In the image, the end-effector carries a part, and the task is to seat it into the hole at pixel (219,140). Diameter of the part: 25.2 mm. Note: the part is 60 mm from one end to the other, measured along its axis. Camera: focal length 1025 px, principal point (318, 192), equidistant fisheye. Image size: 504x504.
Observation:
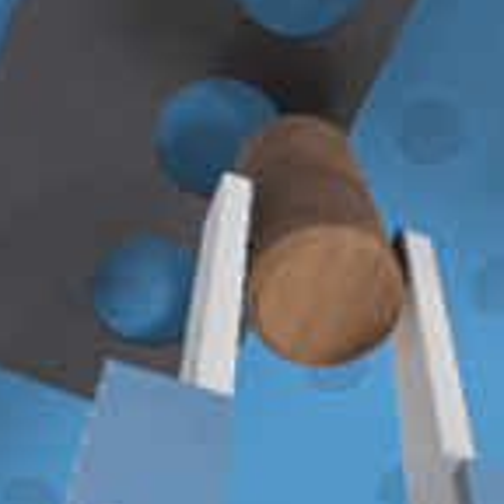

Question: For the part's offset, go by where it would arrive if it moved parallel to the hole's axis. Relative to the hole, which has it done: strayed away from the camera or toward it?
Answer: away
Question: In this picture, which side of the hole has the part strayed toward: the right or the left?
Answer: It has strayed toward the right.
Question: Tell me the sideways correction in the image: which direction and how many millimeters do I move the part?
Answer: Left, 15 mm
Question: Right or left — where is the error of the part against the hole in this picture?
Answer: Right
